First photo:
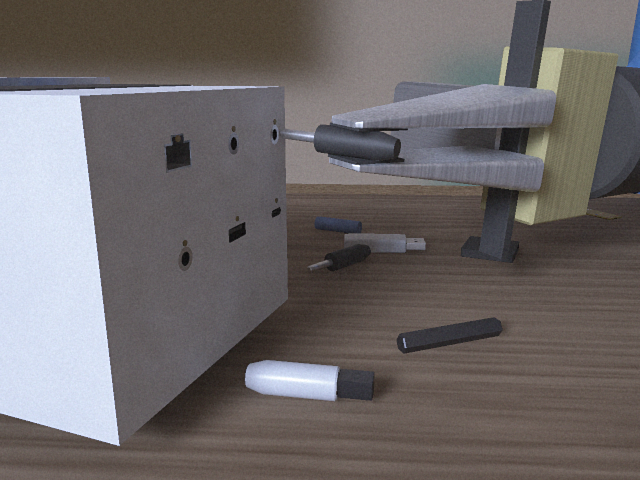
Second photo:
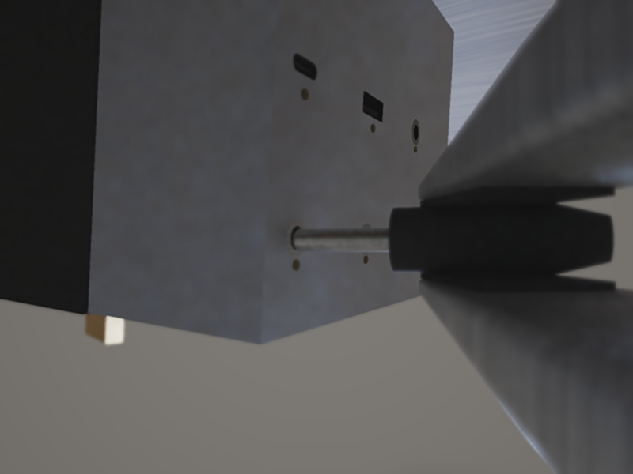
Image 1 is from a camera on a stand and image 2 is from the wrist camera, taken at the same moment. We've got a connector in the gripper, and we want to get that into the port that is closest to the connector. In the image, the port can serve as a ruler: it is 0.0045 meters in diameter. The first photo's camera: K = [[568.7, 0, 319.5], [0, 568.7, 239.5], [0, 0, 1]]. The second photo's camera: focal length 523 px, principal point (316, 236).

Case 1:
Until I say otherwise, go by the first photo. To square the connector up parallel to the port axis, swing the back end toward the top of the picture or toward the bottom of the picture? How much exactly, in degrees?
4 deg up

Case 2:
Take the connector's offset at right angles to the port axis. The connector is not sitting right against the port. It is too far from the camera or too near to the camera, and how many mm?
Too far from the camera, by 3 mm.

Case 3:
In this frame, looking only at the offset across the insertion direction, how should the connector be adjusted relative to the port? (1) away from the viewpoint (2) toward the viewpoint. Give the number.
2

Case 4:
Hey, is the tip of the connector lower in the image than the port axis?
No

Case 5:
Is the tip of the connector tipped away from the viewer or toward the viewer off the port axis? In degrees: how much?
8 deg away

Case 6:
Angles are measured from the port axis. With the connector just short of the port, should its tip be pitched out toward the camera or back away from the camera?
Out toward the camera
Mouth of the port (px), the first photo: (274, 134)
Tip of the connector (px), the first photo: (281, 133)
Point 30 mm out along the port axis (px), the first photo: (346, 137)
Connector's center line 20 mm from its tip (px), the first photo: (325, 139)
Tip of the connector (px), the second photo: (295, 240)
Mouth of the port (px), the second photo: (296, 237)
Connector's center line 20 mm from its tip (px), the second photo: (407, 239)
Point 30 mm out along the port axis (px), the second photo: (459, 248)
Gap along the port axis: 2 mm
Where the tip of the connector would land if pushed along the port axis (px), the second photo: (288, 239)
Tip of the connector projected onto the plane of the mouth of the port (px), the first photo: (277, 133)

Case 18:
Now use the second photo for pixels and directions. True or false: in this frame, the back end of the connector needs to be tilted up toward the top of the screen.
False

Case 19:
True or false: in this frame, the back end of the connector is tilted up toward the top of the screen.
True

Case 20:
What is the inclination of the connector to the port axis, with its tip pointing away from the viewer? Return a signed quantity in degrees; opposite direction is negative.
-8

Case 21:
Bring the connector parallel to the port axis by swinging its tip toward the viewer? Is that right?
No
